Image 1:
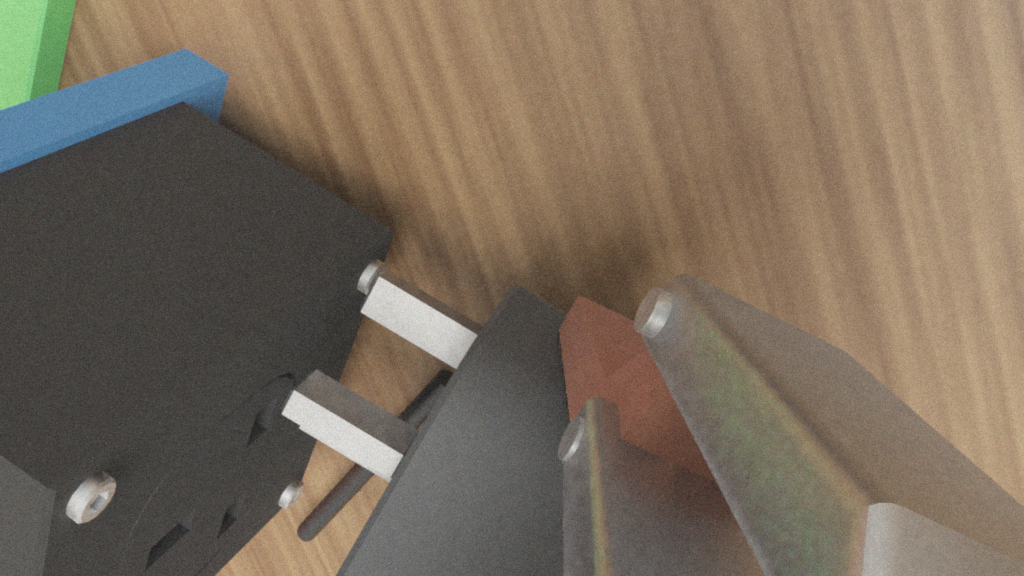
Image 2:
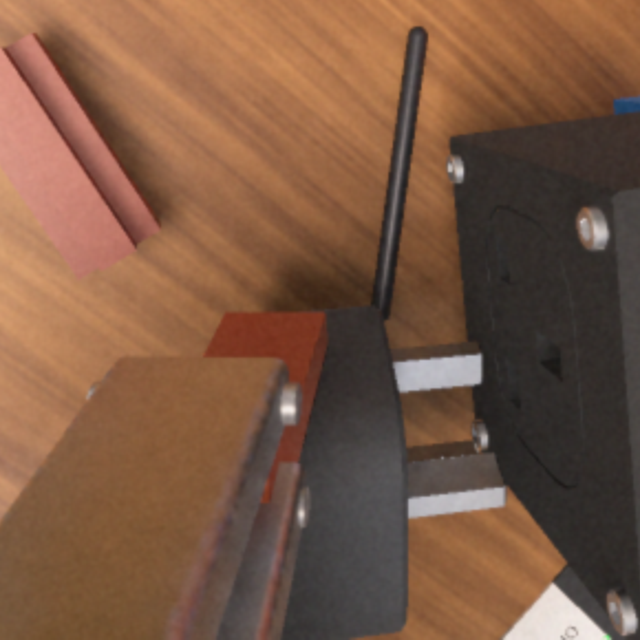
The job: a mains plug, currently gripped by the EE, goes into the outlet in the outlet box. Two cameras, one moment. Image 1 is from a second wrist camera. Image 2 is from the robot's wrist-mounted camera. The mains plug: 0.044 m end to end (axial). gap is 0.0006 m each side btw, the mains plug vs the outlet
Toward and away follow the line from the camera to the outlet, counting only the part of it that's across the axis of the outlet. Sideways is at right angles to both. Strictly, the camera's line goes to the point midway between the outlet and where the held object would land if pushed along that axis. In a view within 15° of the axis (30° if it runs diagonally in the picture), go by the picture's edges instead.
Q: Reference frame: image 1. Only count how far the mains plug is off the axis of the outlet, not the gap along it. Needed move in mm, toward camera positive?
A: -9 mm
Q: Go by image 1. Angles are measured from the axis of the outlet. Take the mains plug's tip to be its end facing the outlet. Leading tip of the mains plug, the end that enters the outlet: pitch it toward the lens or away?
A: Away
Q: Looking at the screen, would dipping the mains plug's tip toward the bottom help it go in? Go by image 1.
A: No
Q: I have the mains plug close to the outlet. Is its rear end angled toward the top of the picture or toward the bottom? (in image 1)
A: Top
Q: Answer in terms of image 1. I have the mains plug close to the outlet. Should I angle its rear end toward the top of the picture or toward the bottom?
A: Bottom
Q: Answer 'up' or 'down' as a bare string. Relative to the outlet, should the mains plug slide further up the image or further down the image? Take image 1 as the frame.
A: down
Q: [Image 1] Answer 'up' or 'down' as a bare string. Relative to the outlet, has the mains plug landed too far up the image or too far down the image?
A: up
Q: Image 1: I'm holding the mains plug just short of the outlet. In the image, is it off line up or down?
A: up
